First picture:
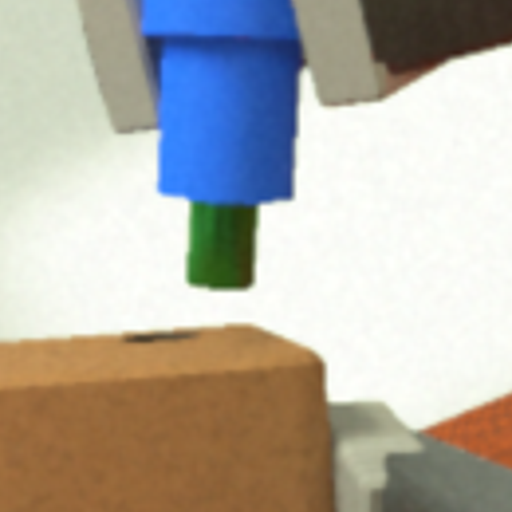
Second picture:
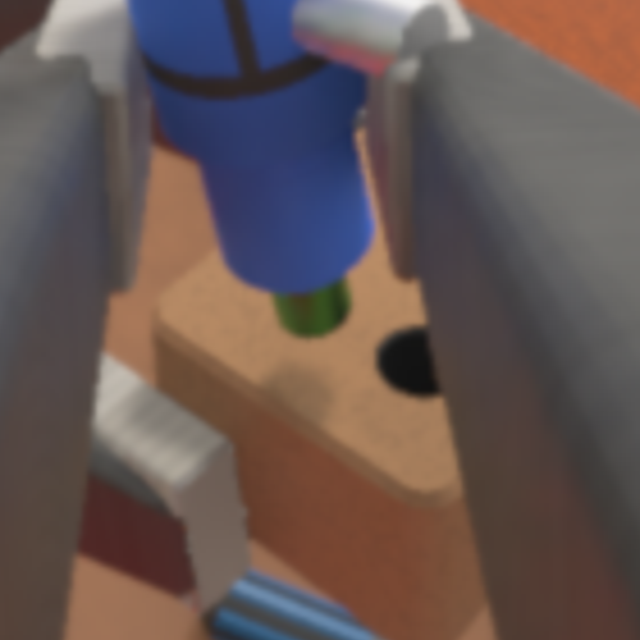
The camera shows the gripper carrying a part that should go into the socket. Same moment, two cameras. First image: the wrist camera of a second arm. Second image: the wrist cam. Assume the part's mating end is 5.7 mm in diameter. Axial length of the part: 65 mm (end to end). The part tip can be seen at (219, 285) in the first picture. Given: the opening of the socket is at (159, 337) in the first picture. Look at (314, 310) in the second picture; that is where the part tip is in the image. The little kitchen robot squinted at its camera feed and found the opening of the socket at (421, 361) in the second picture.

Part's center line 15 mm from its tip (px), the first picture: (230, 99)
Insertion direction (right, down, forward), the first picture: [0.07, 1.00, 0.01]
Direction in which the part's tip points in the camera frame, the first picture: [-0.04, 0.99, 0.12]
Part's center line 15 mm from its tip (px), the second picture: (276, 148)
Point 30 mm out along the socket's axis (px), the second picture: (427, 19)
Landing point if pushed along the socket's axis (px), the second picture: (315, 354)
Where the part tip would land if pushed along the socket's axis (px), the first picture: (223, 340)
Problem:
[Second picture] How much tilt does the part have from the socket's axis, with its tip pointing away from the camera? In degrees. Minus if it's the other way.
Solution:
+1
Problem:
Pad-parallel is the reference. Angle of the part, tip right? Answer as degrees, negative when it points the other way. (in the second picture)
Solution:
+9
